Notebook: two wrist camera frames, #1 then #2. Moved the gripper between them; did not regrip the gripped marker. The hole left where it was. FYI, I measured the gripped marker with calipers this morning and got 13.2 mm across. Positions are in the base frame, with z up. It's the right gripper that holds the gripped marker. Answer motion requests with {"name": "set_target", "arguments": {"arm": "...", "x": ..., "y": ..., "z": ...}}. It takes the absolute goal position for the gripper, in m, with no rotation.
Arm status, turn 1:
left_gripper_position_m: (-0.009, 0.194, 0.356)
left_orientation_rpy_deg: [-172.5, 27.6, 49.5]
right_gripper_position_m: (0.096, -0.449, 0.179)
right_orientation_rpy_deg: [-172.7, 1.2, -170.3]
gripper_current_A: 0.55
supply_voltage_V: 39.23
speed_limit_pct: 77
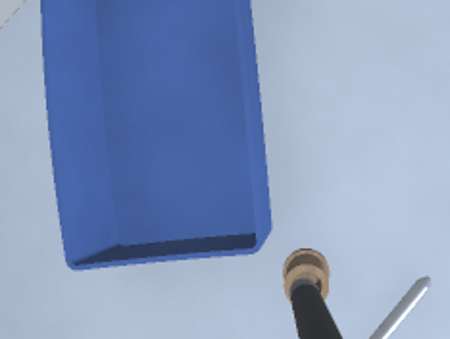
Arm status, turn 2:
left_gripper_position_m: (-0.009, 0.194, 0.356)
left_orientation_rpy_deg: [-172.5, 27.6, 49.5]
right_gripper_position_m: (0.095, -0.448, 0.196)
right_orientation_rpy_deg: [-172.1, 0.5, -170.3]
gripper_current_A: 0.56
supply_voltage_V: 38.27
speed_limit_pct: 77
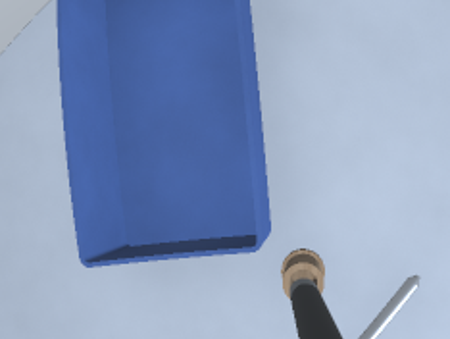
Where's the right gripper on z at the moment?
0.196 m

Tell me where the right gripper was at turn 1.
(0.096, -0.449, 0.179)
